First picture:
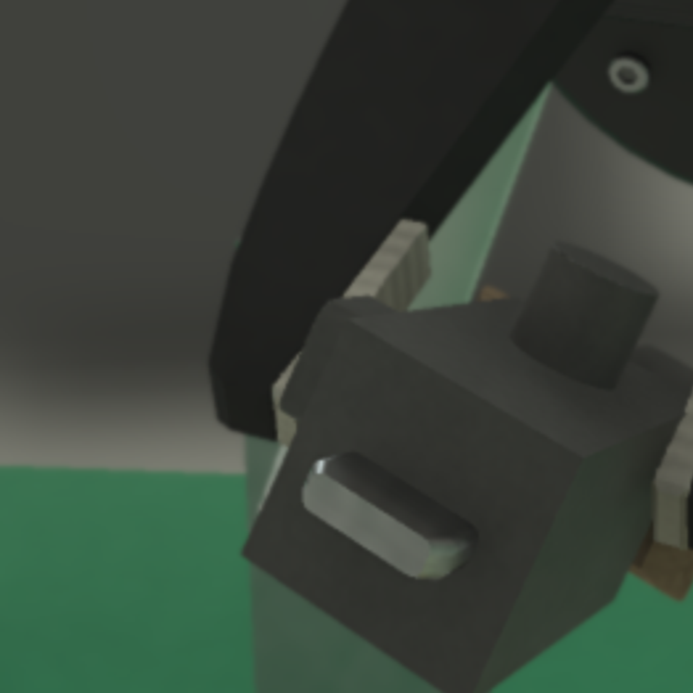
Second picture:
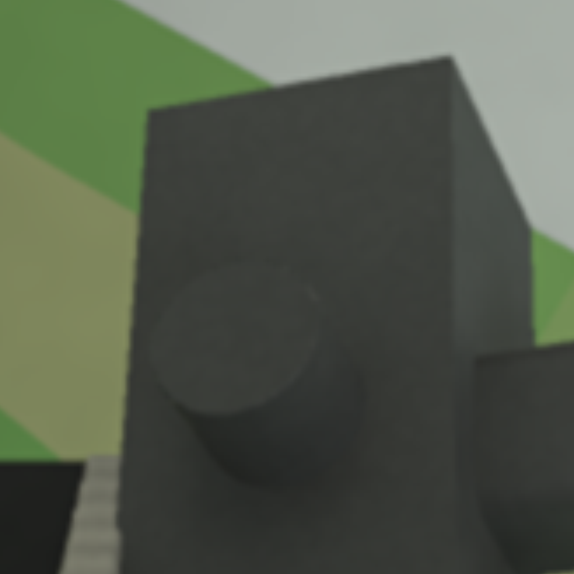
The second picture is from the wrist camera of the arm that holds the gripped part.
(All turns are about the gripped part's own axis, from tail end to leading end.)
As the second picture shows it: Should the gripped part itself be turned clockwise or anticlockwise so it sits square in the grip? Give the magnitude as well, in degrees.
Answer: clockwise, 16.9°
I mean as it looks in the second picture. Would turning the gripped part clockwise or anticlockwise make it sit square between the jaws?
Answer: clockwise
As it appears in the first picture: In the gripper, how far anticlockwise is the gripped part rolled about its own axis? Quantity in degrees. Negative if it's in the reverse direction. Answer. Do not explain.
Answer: -16.9
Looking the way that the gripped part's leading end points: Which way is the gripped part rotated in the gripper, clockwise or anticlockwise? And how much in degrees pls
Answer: anticlockwise, 16.9°
